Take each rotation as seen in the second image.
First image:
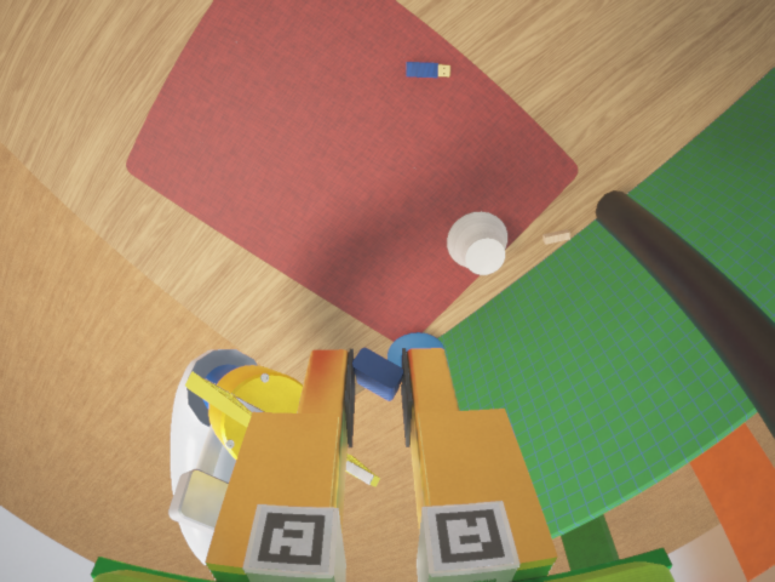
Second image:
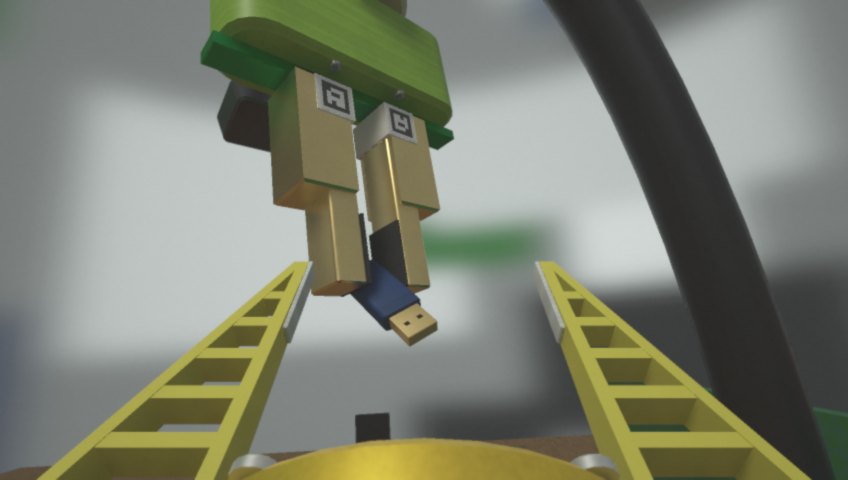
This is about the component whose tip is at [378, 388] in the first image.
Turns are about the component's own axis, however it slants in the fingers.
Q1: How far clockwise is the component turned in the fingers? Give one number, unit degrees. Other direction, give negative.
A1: -31
